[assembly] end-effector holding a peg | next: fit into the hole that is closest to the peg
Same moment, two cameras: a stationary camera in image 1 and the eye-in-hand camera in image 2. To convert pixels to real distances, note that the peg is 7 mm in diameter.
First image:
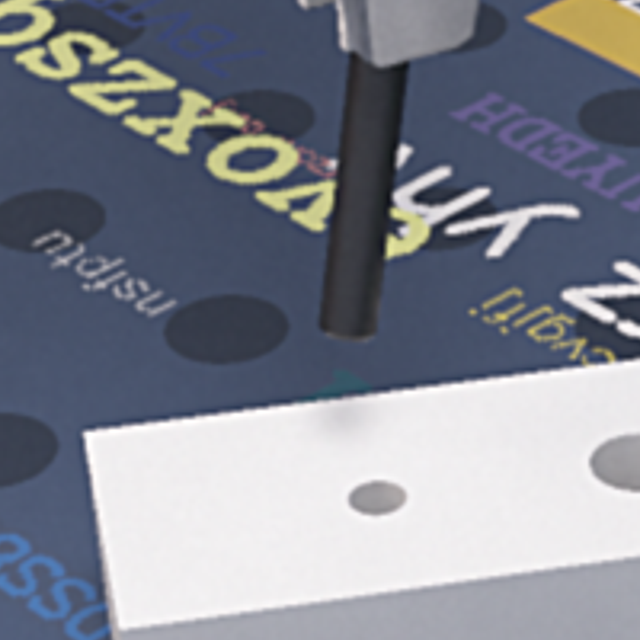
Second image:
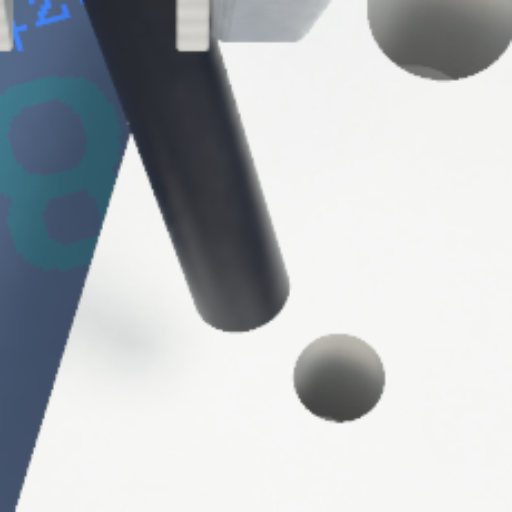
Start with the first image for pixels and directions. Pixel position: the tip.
[346, 334]
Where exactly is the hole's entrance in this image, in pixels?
[377, 498]
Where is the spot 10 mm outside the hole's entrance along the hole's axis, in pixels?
[372, 430]
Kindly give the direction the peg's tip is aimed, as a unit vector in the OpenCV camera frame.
[-0.16, 0.93, 0.35]
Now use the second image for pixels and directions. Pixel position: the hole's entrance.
[339, 377]
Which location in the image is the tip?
[243, 296]
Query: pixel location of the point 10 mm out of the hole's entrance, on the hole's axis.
[347, 342]
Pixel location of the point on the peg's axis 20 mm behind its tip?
[186, 126]
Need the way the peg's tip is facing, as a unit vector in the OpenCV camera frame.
[0.21, 0.47, 0.86]
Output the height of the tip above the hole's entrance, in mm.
18.6
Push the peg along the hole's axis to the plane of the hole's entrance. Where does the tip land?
[237, 366]
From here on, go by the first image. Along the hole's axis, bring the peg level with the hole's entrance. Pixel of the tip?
[356, 461]
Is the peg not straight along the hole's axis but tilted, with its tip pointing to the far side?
No
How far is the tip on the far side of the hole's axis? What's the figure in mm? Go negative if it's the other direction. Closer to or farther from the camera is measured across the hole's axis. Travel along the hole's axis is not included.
+7.8
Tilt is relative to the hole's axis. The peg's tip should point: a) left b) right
b
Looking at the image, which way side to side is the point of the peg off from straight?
Left
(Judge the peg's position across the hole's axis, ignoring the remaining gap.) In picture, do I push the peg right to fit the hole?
Yes
